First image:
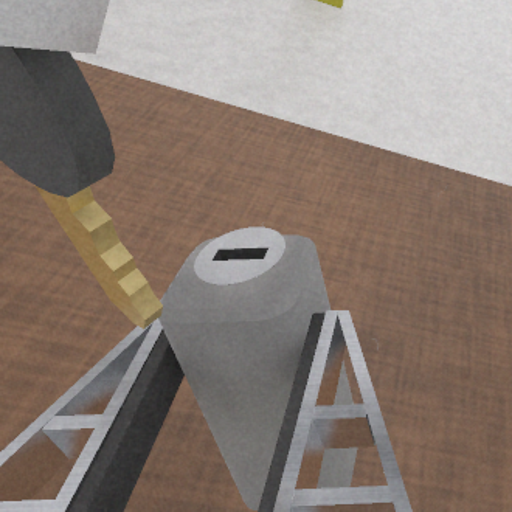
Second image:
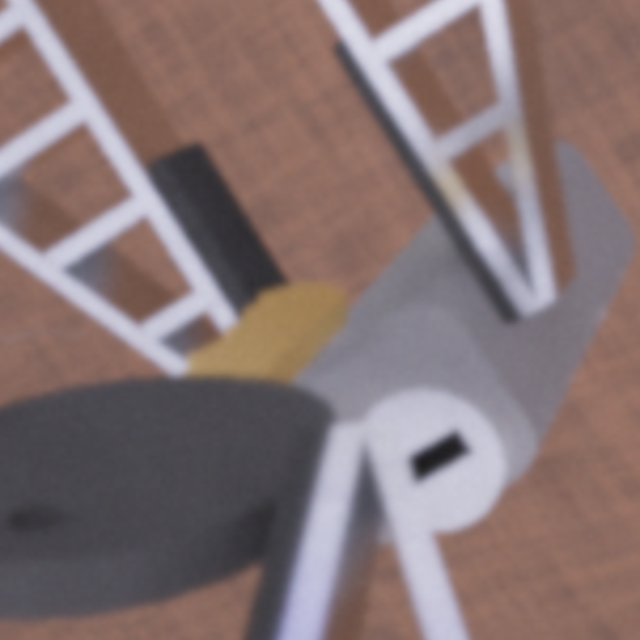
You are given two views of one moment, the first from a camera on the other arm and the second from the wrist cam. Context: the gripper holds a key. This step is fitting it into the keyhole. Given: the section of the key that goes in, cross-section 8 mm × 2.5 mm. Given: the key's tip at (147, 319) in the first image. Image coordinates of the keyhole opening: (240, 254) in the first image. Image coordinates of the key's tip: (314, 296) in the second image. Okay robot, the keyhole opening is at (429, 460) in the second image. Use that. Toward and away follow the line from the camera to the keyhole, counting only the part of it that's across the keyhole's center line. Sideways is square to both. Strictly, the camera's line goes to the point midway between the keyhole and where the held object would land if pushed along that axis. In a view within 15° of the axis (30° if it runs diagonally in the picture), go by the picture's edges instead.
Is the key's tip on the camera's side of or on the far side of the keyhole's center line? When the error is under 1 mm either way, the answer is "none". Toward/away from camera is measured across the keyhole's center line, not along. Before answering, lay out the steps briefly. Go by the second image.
The second image: leading end at (314, 296), keyhole at (429, 460)
The first image: leading end at (147, 319), keyhole at (240, 254)
Let g be the gap along the axis, d the offset away from the second image's camera, and s the offset to the right in the second image
s ≈ -17.1 mm
In the second image it looks -6.4 mm out along the axis: 0.54 g + 0.83 d + 0.08 s = -6.4
In the first image it looks -4.0 mm out along the axis: 0.8 g - 0.1 d + 0.59 s = -4.0
Solving: g = 6.3 mm, d = -10.2 mm
=> camera's side
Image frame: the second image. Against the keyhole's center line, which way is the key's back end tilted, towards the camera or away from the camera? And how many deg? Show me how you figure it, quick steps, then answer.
Leading end at (314, 296)
30 mm back along its center line: (156, 441)
If it were straight, that would be at (146, 469)
The difference has a component of 26.7 px towards the camera
At about 12.89 px/mm, that's 26.7 / 12.89 = 2.1 mm
Its back end leans asin(2.1 / 30) = 4° that way, so its leading end points away from the camera
=> 4° towards
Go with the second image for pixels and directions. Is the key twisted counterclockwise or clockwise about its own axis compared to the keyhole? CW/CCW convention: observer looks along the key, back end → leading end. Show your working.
Across its leading end, its midline runs from (313, 282) to (315, 310)
Matched to the keyhole, that would run from (306, 284) to (322, 308)
So it's rolled about 31° clockwise
=> clockwise
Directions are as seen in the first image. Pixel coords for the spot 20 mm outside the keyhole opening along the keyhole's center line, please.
(206, 149)
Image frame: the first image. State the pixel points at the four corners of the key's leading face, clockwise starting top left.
(132, 322), (150, 309), (161, 315), (143, 329)
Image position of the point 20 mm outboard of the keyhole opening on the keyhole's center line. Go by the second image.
(352, 584)
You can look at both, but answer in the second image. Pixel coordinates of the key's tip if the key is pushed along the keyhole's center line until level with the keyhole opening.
(340, 269)
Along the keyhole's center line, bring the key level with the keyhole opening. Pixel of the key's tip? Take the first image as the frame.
(162, 351)
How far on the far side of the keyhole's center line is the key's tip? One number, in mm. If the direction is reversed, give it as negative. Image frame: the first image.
-14.0
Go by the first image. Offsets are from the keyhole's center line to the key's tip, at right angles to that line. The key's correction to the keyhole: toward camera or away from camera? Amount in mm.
Away from camera, 14.0 mm.
